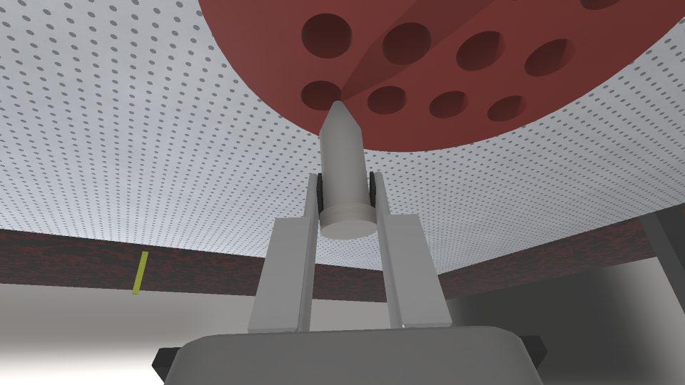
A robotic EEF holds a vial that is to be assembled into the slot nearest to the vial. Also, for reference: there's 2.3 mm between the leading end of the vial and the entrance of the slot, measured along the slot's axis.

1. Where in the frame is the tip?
(337, 104)
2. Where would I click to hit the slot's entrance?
(321, 96)
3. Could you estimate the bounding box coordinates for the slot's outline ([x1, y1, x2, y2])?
[300, 80, 342, 110]
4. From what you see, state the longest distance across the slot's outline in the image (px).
42 px
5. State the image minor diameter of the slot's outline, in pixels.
30 px
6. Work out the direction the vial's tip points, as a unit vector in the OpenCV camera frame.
[-0.09, -0.90, 0.43]
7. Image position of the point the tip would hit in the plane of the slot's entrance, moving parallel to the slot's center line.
(337, 101)
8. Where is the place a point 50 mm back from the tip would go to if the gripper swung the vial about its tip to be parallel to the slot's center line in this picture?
(340, 173)
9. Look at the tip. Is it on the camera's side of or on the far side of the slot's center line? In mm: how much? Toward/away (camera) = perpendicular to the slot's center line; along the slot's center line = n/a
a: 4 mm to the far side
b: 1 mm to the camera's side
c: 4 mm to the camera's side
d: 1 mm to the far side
a
